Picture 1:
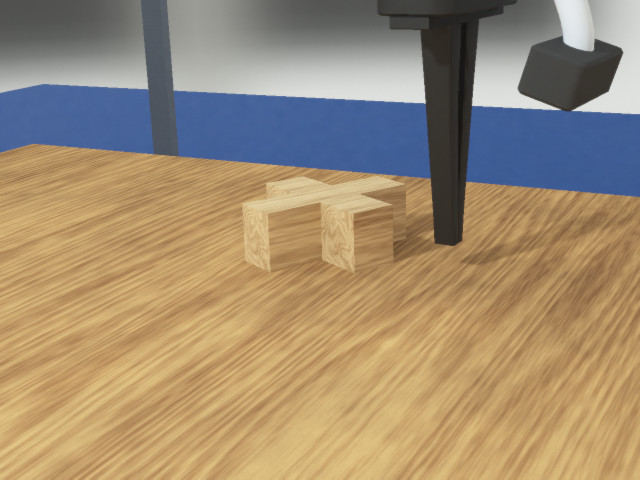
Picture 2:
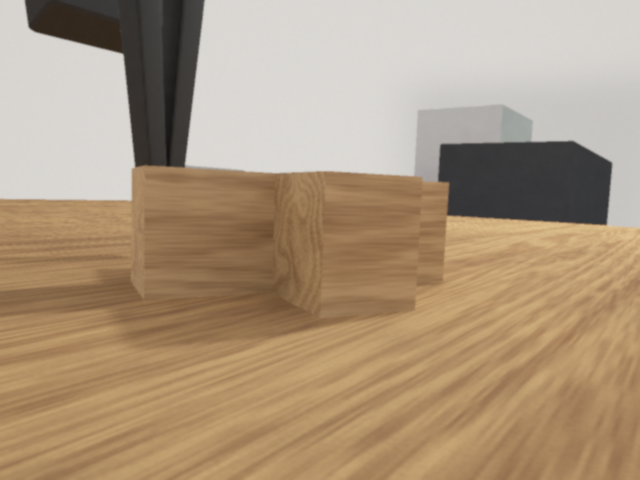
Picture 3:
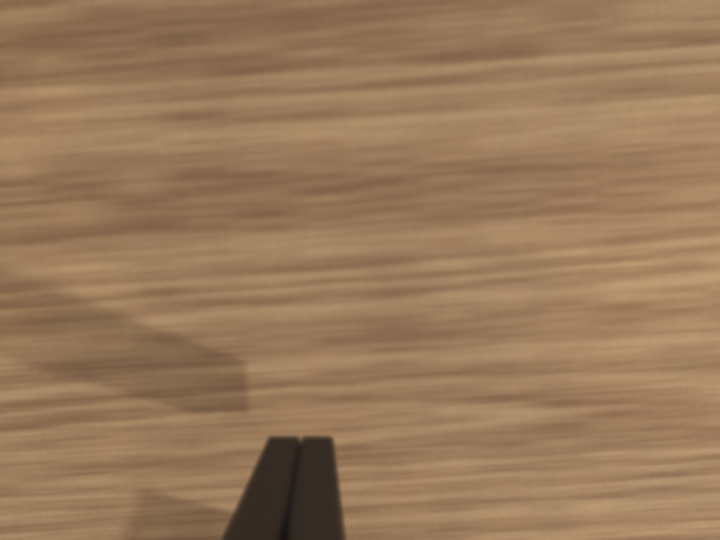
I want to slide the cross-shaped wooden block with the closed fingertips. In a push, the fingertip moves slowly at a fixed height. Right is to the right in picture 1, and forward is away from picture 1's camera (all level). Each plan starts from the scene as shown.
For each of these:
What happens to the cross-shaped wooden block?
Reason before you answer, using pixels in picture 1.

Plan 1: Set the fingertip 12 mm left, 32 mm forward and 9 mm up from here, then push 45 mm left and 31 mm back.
Center of mass: (327, 221)
Path: (420, 211) to (343, 229)
Looking along the push, its line passes 38 mm left of the center of mass.
Pushing on the left turns it clockwise.
Answer: It slides, and turns clockwise by about 35° (seen from above).

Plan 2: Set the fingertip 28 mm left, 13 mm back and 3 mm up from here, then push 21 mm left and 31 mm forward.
Center of mass: (327, 221)
Path: (398, 246) to (356, 230)
The line of the push goes through the center of mass.
That leaves almost no lever to turn it.
Answer: It slides along with almost no turn.
